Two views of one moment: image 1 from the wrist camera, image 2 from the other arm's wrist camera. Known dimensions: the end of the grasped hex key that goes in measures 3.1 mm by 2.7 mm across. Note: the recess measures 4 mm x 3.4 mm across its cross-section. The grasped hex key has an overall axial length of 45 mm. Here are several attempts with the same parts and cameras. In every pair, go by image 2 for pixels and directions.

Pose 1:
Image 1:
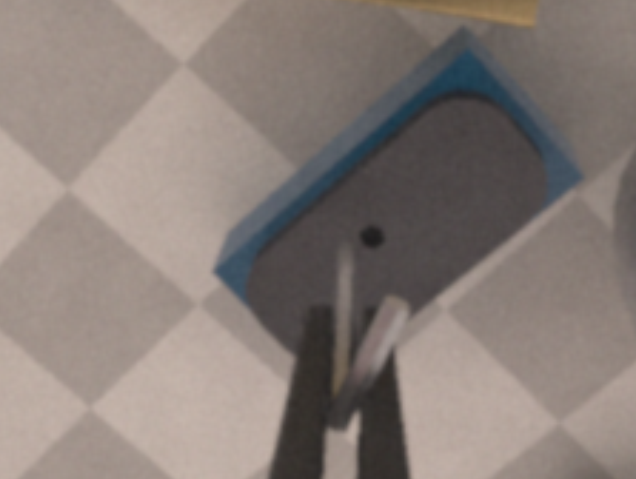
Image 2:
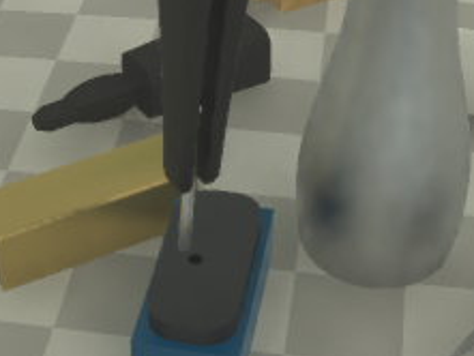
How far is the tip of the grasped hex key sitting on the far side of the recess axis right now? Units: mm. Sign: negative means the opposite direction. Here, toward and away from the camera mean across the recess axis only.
-1.7

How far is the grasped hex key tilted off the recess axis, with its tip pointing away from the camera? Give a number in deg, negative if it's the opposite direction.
1
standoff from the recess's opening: 5.5 mm

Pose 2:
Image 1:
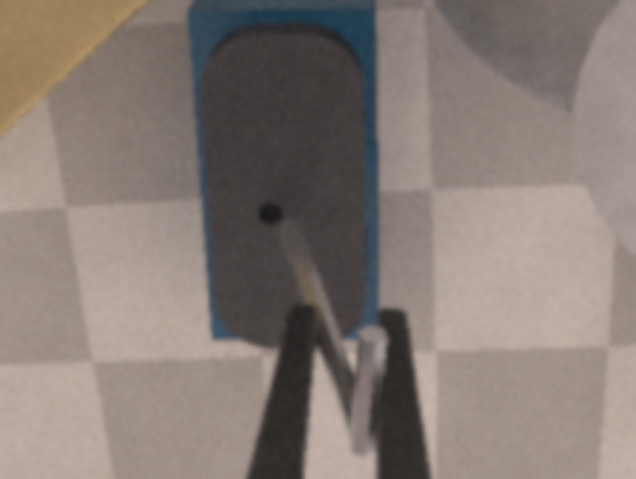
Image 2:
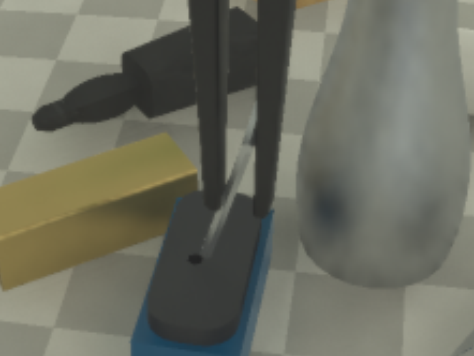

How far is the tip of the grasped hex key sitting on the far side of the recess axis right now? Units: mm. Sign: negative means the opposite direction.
-1.2

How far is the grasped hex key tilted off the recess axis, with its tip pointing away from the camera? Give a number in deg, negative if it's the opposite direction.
13
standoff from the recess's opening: 2.9 mm

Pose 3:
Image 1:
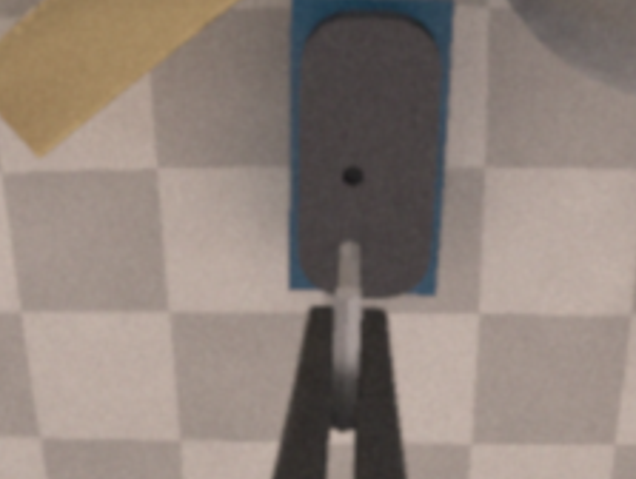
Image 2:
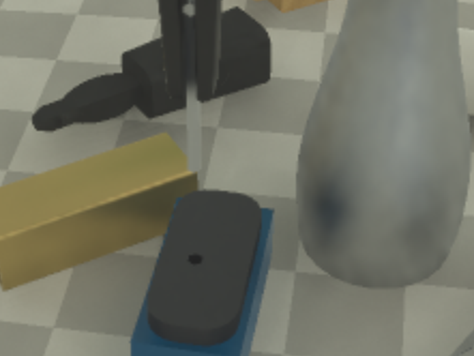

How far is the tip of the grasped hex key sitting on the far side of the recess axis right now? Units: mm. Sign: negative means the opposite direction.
0.0

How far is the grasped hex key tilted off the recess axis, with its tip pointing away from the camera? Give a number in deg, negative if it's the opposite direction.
0
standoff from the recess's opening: 28.5 mm
